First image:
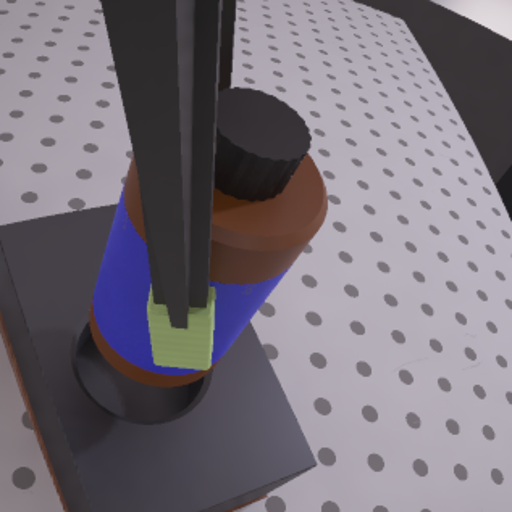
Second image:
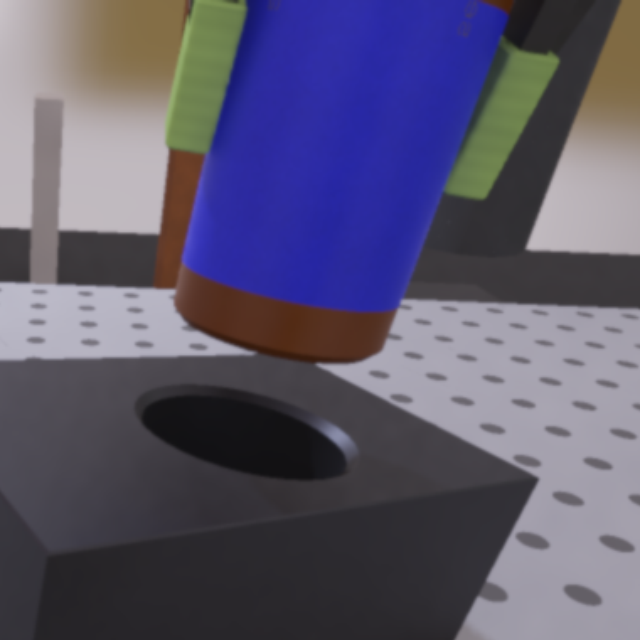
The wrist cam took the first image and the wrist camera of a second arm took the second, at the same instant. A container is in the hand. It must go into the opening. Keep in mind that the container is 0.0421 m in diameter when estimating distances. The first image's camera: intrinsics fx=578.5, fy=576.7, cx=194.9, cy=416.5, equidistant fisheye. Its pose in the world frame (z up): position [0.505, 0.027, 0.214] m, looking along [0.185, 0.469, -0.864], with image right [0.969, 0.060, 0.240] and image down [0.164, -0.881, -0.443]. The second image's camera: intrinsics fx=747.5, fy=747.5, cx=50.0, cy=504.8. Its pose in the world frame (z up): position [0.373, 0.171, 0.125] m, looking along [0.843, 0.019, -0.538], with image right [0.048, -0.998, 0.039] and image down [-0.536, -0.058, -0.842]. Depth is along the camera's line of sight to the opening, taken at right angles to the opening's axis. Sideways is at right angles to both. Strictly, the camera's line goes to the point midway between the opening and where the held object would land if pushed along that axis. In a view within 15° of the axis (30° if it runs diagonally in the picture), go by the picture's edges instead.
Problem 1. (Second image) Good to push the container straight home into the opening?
Yes. It's lined up and straight, so slide it straight in.
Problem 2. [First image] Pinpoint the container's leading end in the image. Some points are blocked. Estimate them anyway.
(158, 325)
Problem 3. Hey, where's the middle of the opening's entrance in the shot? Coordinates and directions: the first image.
(143, 355)
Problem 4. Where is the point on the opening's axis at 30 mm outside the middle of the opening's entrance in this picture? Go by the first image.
(165, 310)
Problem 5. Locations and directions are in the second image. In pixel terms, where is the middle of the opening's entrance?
(244, 426)
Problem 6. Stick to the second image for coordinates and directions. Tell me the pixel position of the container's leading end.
(273, 331)
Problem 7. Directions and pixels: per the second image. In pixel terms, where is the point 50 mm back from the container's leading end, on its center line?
(357, 44)
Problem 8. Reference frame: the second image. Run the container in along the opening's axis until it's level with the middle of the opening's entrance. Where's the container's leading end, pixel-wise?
(244, 426)
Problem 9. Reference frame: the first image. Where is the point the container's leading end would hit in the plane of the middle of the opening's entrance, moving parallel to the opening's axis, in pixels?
(143, 355)
